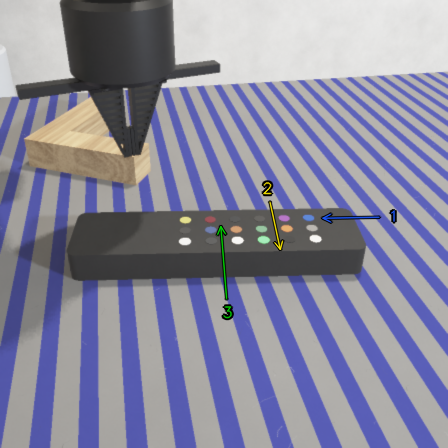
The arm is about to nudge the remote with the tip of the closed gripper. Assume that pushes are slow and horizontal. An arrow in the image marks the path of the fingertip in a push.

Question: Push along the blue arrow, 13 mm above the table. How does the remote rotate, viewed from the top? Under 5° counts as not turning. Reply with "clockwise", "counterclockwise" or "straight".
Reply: straight
